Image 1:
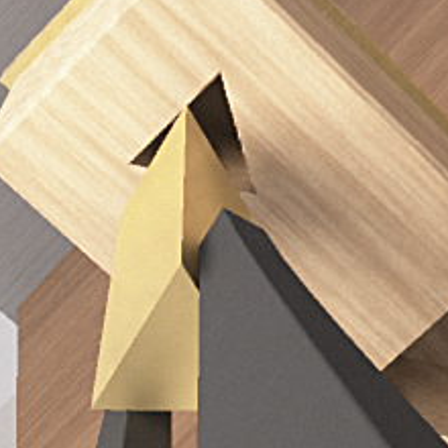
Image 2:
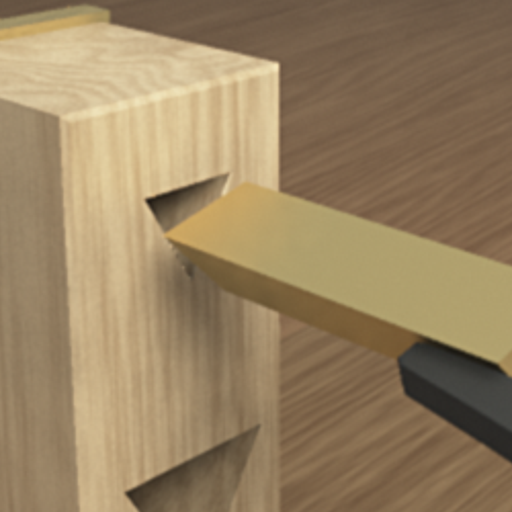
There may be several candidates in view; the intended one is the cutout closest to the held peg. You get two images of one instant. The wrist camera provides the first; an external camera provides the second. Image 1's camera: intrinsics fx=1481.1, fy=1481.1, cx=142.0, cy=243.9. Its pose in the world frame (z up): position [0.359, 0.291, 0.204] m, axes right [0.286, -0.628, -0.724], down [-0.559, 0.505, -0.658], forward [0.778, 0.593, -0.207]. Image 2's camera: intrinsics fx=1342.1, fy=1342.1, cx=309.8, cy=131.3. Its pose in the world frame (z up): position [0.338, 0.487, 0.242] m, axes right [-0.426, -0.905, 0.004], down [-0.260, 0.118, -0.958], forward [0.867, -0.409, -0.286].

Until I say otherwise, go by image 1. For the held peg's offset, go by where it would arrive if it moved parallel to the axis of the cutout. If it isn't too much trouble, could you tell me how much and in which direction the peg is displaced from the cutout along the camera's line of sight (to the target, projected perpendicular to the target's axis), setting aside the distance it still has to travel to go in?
2.5 mm away from the camera
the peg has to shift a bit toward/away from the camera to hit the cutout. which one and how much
toward, 2.5 mm
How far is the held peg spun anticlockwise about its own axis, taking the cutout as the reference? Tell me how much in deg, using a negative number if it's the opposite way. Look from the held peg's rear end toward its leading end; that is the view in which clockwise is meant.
14.1
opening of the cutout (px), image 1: x=201, y=144
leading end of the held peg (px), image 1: x=186, y=178
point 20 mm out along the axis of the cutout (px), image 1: x=202, y=183
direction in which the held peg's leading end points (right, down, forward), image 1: [0.04, -0.34, 0.94]
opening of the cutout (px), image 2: x=190, y=217
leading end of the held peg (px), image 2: x=211, y=235
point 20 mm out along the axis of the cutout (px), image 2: x=271, y=246
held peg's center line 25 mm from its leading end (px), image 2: x=320, y=275
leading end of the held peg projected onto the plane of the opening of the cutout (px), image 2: x=175, y=222
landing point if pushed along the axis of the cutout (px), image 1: x=186, y=160
